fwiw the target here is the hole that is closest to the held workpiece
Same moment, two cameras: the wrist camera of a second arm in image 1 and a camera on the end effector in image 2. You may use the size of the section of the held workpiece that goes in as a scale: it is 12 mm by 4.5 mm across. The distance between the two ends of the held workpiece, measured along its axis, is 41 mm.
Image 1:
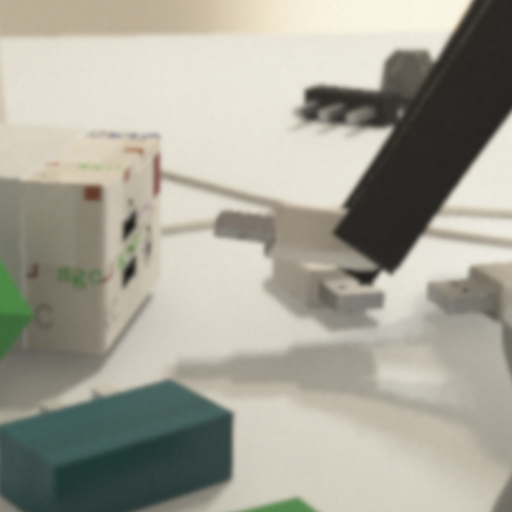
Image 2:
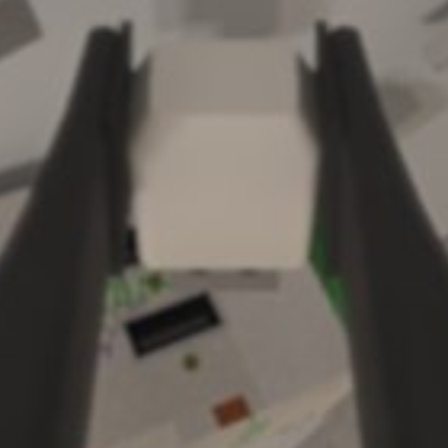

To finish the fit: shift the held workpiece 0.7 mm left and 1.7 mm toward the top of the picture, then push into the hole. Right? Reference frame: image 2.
No. Tilt the held workpiece's rear end 16° right, pivoting on its tip. Roll it 27° counterclockwise, as seen from its rear end. Then make that move, and push it straight in.
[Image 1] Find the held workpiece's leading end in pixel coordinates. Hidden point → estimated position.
(217, 222)
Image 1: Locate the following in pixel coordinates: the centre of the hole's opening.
(129, 225)
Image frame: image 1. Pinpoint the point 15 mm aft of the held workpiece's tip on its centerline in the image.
(284, 231)
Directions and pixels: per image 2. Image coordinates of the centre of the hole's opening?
(172, 324)
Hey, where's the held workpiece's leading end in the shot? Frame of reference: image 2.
(224, 273)
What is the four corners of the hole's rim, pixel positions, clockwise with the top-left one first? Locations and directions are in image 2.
(121, 323), (207, 289), (223, 324), (136, 359)
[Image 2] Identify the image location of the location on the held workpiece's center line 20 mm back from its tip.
(224, 188)
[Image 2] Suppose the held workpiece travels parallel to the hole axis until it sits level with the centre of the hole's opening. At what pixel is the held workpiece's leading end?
(178, 338)
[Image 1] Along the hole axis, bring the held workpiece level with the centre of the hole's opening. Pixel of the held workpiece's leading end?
(129, 217)
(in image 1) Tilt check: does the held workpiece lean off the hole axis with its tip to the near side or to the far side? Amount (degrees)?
near side, 16°
